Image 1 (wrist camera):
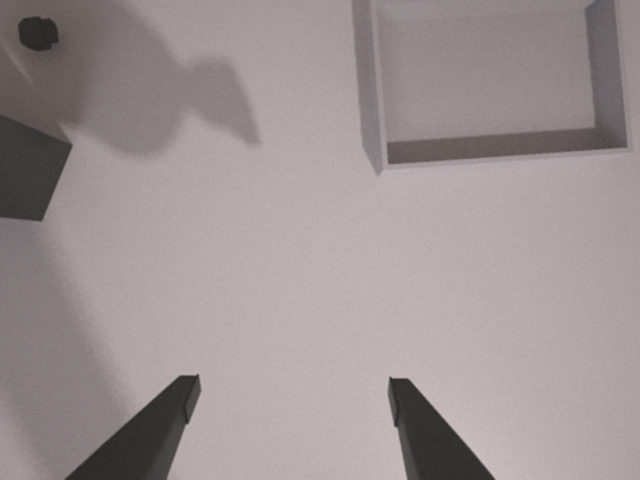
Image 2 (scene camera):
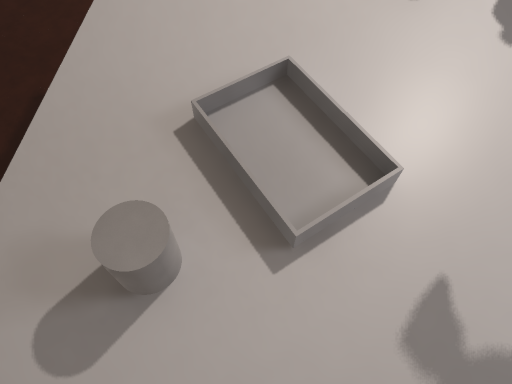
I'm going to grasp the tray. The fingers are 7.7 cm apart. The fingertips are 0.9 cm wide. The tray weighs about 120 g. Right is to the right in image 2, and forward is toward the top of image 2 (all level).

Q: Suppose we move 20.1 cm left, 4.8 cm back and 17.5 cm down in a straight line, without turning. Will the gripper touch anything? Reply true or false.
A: true
